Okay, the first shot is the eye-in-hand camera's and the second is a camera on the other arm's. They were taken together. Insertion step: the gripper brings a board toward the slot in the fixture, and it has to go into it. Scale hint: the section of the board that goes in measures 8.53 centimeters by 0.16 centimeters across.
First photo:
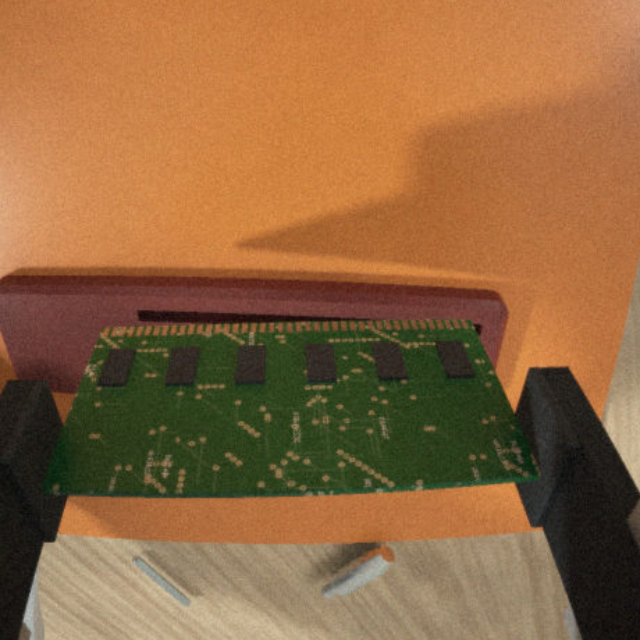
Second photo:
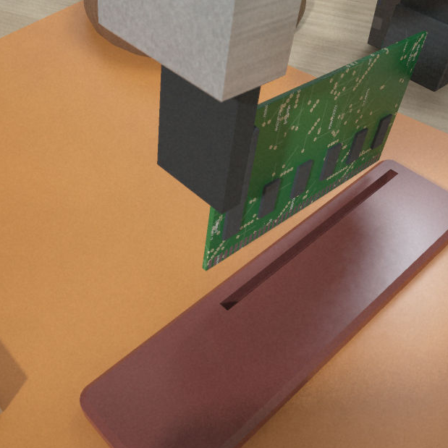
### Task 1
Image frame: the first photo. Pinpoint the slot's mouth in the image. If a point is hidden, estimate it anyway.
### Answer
[306, 321]
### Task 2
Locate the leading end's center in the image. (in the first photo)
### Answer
[286, 324]
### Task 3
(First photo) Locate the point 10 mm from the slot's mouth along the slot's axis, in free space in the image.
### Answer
[303, 345]
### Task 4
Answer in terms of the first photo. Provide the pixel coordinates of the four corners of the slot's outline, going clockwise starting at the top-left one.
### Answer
[138, 310], [481, 324], [479, 335], [140, 321]
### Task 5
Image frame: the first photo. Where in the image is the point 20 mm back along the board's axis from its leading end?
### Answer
[288, 381]
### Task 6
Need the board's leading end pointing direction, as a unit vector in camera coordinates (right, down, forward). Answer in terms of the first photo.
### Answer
[-0.06, -0.60, 0.79]
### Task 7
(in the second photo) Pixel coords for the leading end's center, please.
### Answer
[302, 207]
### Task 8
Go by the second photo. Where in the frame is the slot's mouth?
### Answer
[318, 231]
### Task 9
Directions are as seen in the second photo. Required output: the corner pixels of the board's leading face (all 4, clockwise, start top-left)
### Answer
[207, 264], [371, 160], [375, 162], [211, 268]
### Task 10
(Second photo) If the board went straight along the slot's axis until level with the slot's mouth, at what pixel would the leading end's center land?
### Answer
[298, 228]
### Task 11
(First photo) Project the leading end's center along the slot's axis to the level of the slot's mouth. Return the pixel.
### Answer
[290, 301]
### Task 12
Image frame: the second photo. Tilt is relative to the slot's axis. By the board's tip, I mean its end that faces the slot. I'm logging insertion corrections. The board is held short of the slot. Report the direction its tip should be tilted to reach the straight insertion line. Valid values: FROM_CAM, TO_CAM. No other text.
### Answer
FROM_CAM
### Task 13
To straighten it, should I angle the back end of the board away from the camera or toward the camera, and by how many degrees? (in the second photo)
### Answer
Toward the camera, 5 degrees
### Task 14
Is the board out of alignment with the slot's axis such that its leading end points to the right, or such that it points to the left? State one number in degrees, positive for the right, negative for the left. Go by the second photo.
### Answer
-4
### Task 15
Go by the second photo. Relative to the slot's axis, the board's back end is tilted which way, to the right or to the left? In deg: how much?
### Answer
4 degrees right
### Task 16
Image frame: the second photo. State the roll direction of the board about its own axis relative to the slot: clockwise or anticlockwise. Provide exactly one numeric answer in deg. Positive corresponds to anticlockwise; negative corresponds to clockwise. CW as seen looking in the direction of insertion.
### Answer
0
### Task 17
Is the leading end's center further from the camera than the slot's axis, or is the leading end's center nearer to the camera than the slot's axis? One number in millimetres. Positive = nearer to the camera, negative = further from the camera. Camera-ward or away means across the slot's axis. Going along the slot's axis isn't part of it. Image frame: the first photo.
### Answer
+5
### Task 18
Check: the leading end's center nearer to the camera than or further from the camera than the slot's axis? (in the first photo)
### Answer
Nearer
